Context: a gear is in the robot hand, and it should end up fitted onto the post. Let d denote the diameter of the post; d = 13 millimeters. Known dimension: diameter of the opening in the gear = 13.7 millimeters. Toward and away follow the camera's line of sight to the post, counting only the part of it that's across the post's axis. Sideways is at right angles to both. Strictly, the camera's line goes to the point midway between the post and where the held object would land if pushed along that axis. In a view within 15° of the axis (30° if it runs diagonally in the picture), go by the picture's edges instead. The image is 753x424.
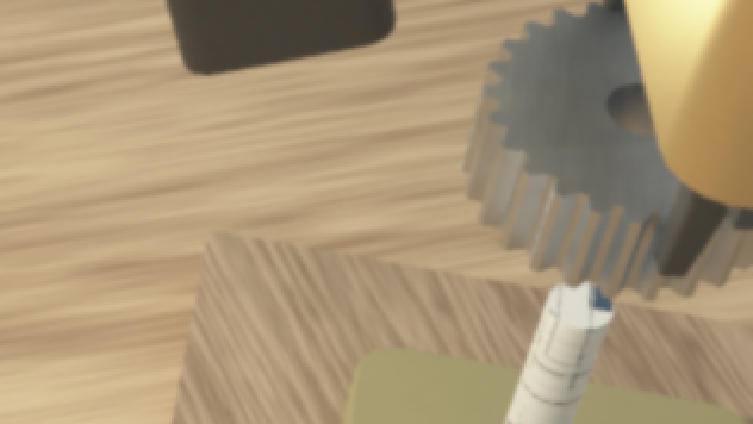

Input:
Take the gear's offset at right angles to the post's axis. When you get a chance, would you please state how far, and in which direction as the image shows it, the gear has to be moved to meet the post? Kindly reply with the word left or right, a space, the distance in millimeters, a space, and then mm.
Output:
right 1.3 mm
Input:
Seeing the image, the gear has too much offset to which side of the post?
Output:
The left
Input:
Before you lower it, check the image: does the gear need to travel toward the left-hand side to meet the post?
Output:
No
